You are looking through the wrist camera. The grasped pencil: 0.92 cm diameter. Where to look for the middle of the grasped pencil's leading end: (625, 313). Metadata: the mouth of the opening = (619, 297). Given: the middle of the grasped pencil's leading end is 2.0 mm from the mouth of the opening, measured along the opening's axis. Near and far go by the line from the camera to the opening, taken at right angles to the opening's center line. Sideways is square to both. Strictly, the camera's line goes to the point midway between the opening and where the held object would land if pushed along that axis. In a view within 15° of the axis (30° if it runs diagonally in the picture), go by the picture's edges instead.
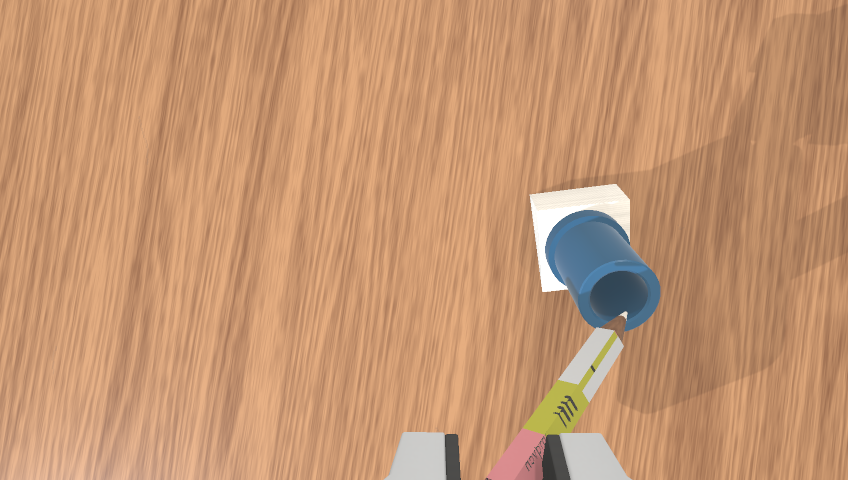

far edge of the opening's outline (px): (633, 318)
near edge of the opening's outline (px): (605, 276)
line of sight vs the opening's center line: 33 degrees
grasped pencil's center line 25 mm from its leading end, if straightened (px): (660, 363)
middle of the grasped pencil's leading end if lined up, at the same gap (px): (621, 301)
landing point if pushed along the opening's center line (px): (623, 309)
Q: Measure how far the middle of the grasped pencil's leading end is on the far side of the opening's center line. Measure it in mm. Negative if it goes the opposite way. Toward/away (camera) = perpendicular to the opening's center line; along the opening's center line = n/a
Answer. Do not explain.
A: 3.9
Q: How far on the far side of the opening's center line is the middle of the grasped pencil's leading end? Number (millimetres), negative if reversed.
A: 3.9
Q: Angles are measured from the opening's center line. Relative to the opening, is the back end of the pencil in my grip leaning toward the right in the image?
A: No
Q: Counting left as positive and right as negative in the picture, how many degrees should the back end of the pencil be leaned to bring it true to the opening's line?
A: -27°
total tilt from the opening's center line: 34 degrees
